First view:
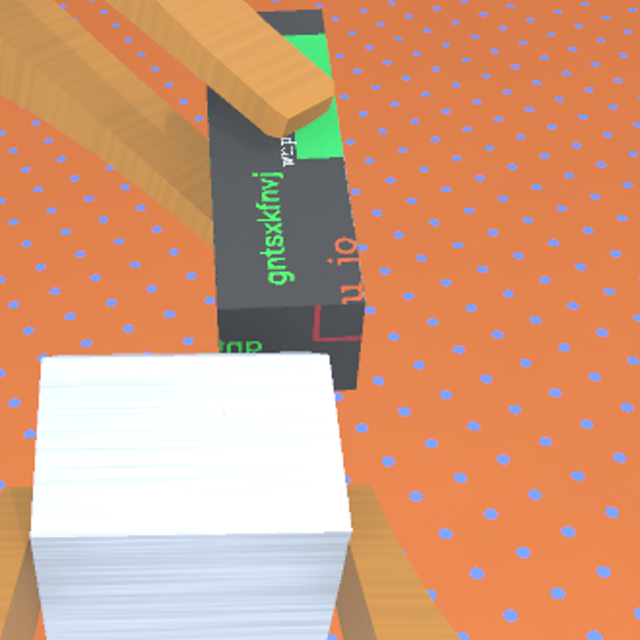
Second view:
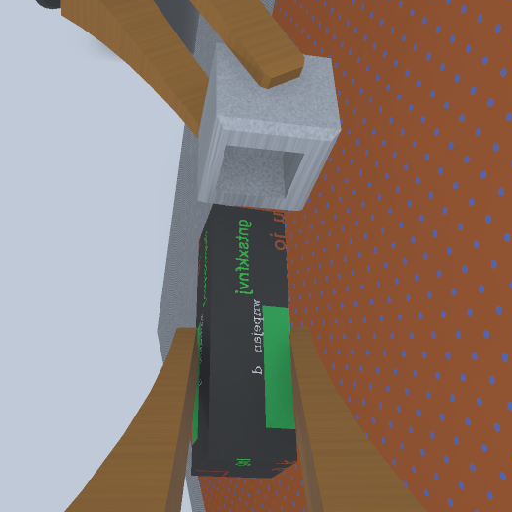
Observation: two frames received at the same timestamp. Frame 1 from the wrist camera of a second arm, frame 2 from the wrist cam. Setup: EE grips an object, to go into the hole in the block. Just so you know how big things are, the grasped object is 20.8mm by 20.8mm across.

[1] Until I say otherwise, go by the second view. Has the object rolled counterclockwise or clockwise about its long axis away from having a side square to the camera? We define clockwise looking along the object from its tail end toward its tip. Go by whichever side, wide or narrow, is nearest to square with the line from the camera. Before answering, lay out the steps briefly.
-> Across its tip, its midline runs from x=205, y=222 to x=273, y=231
Square to the camera, that would run from x=204, y=227 to x=275, y=226
So it's rolled about 14° clockwise
Final answer: Clockwise

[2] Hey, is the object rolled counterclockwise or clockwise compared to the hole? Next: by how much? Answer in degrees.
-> Clockwise, 3 degrees

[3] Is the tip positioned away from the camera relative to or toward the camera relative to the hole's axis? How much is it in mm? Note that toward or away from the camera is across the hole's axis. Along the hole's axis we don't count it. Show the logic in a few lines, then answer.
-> The second view: tip at x=239, y=226, hole at x=257, y=173
The first view: tip at x=290, y=351, hole at x=184, y=408
Let g be the gap along the axis, d the offset away from the second view's camera, and s the offset to the right in the second view
s ≈ -5.6 mm
In the second view it looks 15.5 mm out along the axis: 0.8 g + 0.6 d + 0.01 s = 15.5
In the first view it looks 15.7 mm across the axis (right is positive): 0.97 d - 0.25 s = 15.7
Solving: g = 8.4 mm, d = 14.7 mm
Final answer: Away, 14.7 mm

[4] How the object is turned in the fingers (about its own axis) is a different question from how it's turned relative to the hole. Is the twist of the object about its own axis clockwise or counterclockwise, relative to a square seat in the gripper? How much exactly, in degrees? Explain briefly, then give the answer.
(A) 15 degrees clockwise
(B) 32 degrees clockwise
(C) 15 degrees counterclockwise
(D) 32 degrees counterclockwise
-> Across its tip, its midline runs from x=205, y=222 to x=273, y=231
Square in the fingers, that would run from x=204, y=227 to x=275, y=226
So it's rolled about 15° clockwise
Final answer: A

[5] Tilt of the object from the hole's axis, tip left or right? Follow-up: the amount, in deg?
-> Right, 1 degree

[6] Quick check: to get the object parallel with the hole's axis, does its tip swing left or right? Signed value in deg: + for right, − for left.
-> -1

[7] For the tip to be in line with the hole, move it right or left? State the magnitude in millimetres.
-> Right, 5.6 mm

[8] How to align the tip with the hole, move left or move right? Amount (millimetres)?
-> Right, 5.6 mm
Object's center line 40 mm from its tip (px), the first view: x=272, y=163
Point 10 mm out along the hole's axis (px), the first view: x=182, y=353
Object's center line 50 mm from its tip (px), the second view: x=241, y=394
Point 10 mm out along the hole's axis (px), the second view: x=259, y=202
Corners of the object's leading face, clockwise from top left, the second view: x=212, y=203, x=284, y=212, x=264, y=248, x=198, y=240
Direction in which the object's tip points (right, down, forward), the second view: [-0.01, -0.85, 0.53]
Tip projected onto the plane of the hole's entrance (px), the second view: x=239, y=203
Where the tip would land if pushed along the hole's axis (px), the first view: x=294, y=397
